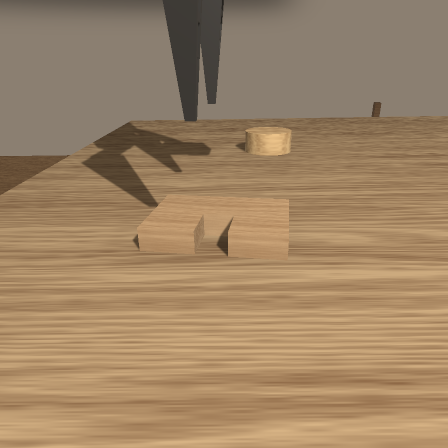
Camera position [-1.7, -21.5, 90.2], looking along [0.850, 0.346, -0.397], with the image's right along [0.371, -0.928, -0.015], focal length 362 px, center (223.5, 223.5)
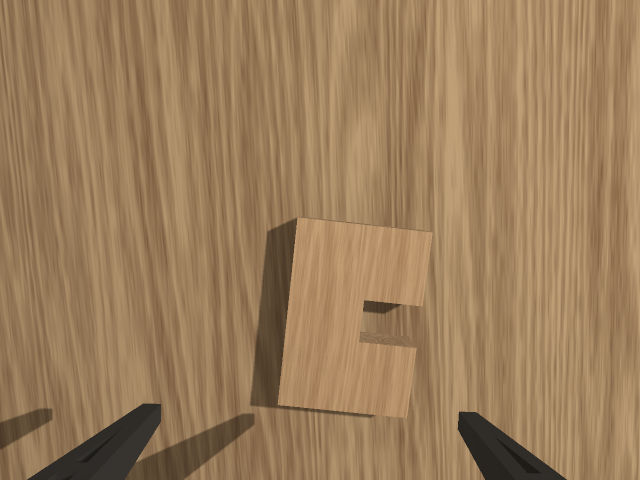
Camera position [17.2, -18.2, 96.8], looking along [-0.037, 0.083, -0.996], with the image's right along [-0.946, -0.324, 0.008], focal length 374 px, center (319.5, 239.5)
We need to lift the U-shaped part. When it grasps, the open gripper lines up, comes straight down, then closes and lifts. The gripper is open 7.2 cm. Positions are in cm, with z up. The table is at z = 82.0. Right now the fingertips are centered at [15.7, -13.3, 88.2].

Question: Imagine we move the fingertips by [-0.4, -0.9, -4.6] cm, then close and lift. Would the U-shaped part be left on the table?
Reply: Yes

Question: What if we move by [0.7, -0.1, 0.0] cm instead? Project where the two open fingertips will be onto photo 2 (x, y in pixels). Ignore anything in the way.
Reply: [133, 401] and [431, 408]

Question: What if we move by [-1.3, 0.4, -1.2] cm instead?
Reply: [219, 417] and [479, 424]

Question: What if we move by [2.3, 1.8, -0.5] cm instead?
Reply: [62, 438] and [342, 444]
